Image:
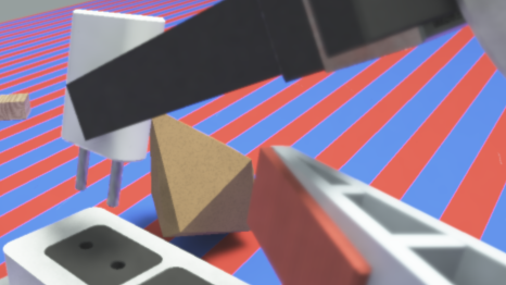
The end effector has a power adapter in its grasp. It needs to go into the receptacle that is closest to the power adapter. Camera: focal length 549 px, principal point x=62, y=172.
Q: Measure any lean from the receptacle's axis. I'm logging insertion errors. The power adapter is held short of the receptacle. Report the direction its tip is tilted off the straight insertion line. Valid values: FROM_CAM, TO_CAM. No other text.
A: TO_CAM
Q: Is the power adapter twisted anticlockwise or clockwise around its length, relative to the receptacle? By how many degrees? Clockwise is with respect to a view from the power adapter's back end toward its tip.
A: 0 degrees
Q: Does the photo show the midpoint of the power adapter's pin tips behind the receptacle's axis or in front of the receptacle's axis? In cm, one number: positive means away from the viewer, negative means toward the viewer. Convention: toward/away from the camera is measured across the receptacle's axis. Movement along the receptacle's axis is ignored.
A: 0.41
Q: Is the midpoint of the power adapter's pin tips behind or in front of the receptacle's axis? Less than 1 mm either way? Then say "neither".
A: behind
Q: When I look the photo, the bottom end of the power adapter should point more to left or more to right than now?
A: right
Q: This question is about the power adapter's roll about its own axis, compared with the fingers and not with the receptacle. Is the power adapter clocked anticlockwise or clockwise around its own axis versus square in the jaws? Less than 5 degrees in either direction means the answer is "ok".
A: ok
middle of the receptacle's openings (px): x=101, y=254
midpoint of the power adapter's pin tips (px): x=95, y=197
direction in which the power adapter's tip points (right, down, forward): [-0.09, 0.95, 0.29]
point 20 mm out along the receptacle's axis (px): x=97, y=208
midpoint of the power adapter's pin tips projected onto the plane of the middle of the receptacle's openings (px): x=99, y=249
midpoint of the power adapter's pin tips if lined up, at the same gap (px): x=97, y=202
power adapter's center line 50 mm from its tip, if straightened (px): x=84, y=64
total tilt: 13 degrees
